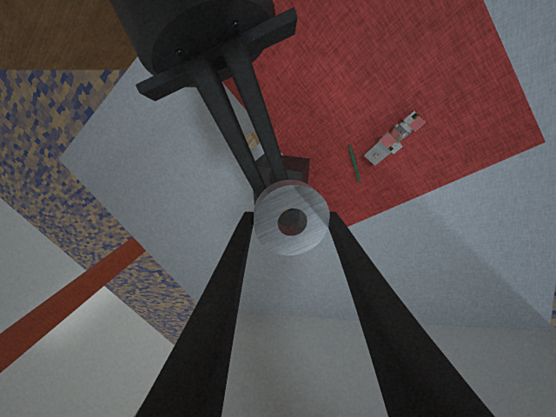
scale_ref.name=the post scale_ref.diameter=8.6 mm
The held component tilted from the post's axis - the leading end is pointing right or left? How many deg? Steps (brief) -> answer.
Leading end at x=288, y=213
10 mm back along its center line: x=291, y=220
If it were straight, that would be at x=290, y=219
The difference has a component of 1.0 px right
At about 1.64 px/mm, that's 1.0 / 1.64 = 0.6 mm
Its back end leans asin(0.6 / 10) = 3° that way, so its leading end points left
Final answer: 3 degrees left
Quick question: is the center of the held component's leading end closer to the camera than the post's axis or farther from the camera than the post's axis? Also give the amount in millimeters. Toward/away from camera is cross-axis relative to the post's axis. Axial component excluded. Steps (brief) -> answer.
Leading end at x=288, y=213, post at x=280, y=210
Gap along the axis ≈ 1.7 mm
Pushed straight on, it lands at x=288, y=212
Its miss has a component of 3.8 px farther from the camera
Scale that way ≈ 1.4 px/mm
Offset = 3.8 / 1.4 = 2.7 mm
Final answer: 2.7 mm farther
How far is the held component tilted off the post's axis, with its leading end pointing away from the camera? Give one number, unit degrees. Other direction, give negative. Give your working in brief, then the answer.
Leading end at x=288, y=213
10 mm back along its center line: x=291, y=220
If it were straight, that would be at x=290, y=219
The difference has a component of 0.5 px farther from the camera
At about 1.5 px/mm, that's 0.5 / 1.5 = 0.3 mm
Its back end leans asin(0.3 / 10) = 2° that way, so its leading end points closer to the camera
Final answer: -2
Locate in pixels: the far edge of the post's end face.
x=282, y=215
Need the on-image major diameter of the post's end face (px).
10
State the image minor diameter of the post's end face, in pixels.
9
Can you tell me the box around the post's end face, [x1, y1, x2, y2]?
[275, 206, 285, 215]
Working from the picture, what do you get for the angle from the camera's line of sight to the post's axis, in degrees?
21
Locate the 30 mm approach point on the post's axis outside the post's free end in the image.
x=285, y=230
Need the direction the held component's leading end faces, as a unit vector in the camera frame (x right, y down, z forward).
[-0.13, -0.35, 0.93]
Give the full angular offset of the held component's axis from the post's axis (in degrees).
4
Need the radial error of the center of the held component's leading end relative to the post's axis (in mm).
5.1
